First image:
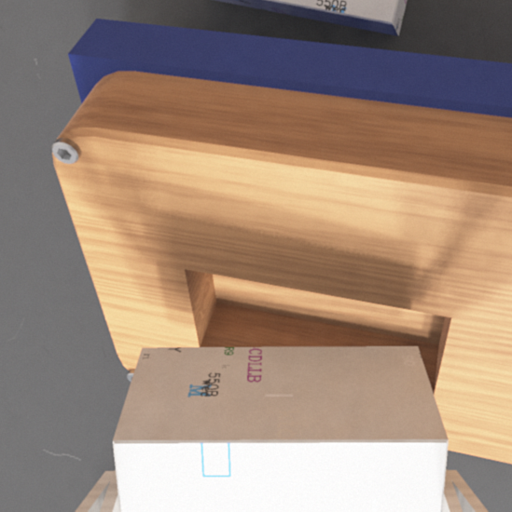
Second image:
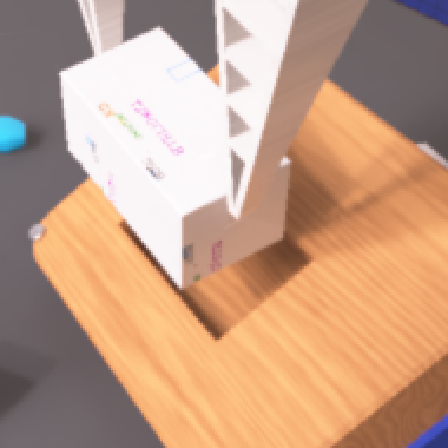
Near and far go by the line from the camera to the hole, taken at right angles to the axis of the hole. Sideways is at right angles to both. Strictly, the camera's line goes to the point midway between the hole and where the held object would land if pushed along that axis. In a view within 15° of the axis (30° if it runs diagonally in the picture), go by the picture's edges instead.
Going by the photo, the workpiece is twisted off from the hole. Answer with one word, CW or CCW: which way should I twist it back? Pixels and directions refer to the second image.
CW
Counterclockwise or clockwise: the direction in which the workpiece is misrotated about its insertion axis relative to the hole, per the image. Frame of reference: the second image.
counterclockwise
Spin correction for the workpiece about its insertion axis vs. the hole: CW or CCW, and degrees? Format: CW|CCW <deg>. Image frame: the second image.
CW 2
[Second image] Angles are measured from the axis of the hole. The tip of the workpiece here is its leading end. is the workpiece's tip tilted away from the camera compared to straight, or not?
yes
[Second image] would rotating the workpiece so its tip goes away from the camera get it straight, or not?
no
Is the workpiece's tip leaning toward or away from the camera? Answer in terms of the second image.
It's leaning away from the camera.
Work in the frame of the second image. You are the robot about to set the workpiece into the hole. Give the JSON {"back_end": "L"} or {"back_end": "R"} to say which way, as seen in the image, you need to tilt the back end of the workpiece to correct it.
{"back_end": "L"}
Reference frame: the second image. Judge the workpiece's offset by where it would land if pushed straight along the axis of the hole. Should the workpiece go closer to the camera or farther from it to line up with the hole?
Closer
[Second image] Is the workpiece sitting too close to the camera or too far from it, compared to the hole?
Too far
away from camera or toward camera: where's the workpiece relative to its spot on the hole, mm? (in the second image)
away from camera, 2.9 mm
